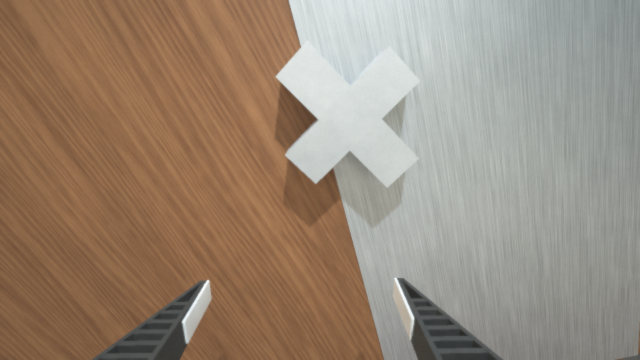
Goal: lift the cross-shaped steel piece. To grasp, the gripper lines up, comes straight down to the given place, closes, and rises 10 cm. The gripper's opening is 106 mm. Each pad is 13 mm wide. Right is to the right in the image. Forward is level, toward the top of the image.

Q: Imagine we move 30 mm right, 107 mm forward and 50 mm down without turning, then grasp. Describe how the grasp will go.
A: It's held firmly, and lifts cleanly.

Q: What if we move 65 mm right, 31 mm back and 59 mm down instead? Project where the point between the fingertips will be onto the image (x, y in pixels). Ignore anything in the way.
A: (387, 273)

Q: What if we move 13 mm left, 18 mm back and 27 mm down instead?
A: (286, 285)

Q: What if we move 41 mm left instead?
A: (231, 288)

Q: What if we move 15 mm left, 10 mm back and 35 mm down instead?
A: (284, 268)

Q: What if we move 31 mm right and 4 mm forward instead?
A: (355, 281)

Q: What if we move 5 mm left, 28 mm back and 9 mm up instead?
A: (294, 340)

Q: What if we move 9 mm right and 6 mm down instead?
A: (318, 282)

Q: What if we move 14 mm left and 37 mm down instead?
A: (285, 254)
